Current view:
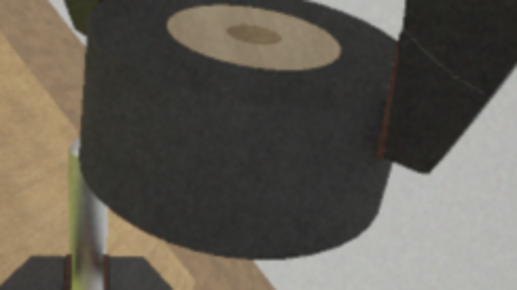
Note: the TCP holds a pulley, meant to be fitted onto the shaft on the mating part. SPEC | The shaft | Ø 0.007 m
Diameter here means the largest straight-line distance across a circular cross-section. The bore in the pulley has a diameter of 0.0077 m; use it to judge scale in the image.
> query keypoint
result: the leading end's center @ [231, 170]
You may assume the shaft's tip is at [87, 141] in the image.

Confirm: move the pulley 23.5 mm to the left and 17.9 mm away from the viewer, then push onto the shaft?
Not yet. Swing the pulley's rear end 4° to the left and 5° away from the viewer, pivoting on its leading end. Then make that move, and slide it straight on.
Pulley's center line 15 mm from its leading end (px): [247, 79]
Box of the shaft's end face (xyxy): [75, 137, 99, 146]
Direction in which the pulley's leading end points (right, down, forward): [-0.07, 0.90, 0.44]
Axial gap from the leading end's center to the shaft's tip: 3.7 mm
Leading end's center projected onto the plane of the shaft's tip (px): [229, 192]
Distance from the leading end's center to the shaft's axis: 29.6 mm
